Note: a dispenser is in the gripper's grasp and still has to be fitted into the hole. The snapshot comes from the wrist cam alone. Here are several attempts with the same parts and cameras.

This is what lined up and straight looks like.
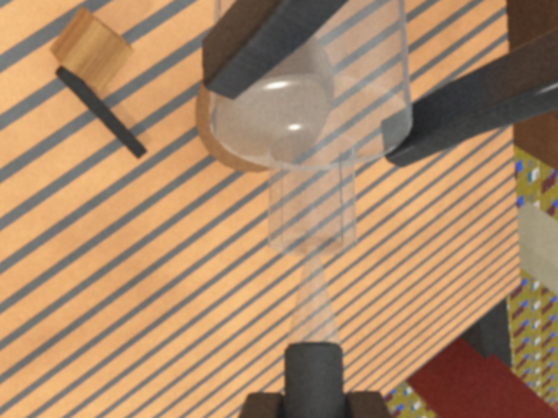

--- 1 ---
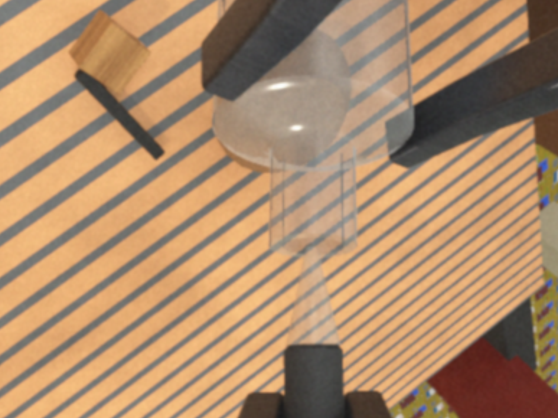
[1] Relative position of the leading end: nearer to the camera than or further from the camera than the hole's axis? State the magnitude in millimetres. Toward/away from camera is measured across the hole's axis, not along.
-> nearer, 1.8 mm
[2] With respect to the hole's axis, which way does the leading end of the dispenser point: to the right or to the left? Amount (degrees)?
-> left, 1 degree
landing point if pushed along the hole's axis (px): (311, 244)

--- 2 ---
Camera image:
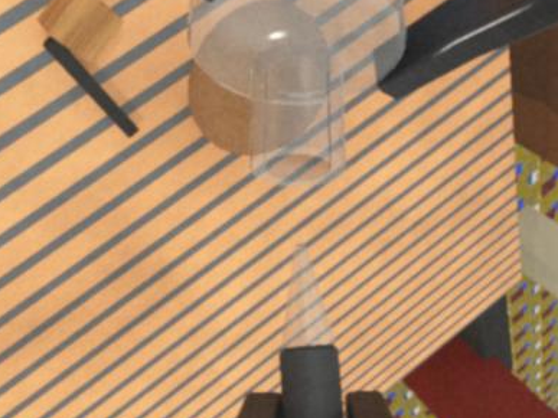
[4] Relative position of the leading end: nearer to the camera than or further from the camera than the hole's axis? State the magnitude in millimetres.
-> further, 10.9 mm
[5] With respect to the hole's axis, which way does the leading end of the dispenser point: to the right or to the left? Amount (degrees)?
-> left, 4 degrees
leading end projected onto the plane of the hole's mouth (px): (299, 189)

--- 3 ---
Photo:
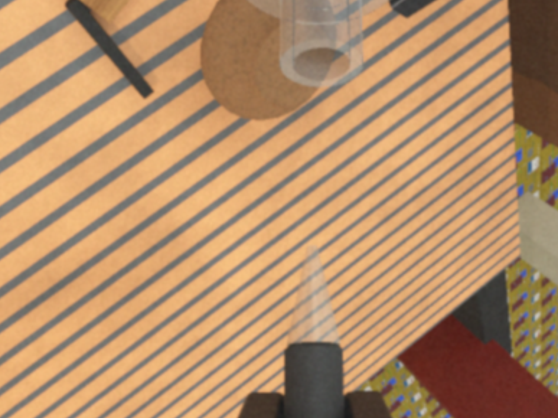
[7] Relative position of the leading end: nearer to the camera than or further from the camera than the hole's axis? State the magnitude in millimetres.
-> further, 3.4 mm
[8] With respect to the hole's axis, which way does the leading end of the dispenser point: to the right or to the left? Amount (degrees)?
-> 0 degrees
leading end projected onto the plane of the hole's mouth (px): (310, 73)

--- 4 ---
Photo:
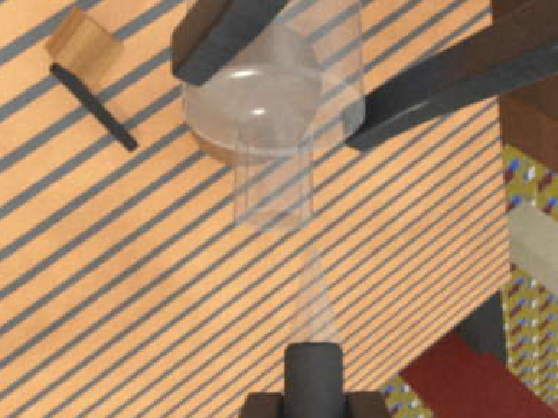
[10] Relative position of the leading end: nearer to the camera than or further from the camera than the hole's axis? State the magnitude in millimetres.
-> nearer, 12.0 mm
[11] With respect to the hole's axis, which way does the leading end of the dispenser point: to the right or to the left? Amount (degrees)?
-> 0 degrees
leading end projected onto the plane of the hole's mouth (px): (311, 202)

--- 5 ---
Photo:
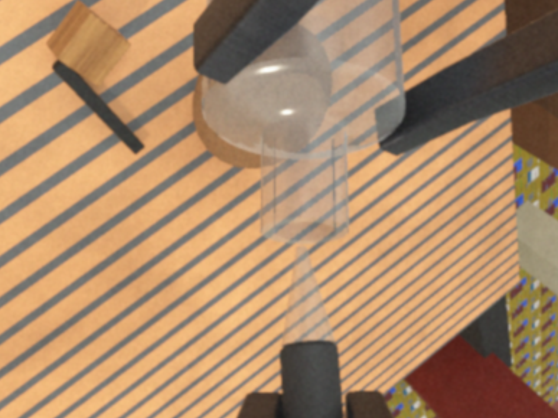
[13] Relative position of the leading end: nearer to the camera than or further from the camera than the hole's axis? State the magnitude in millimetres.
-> further, 2.4 mm
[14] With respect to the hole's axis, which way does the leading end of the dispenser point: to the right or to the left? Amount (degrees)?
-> left, 4 degrees
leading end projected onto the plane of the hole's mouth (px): (301, 235)

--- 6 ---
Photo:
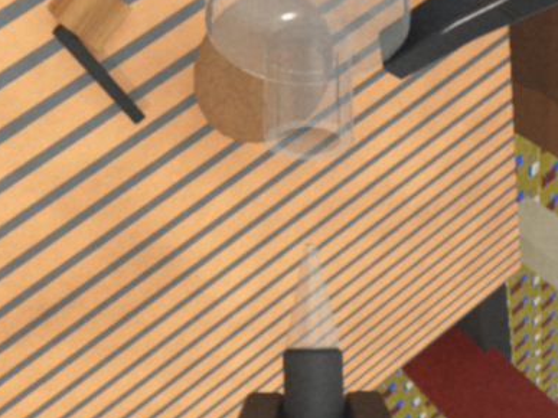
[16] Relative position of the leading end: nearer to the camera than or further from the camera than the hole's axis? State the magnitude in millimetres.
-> further, 2.2 mm
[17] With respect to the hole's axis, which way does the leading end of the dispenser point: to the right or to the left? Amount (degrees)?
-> left, 1 degree
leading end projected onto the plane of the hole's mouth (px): (308, 146)
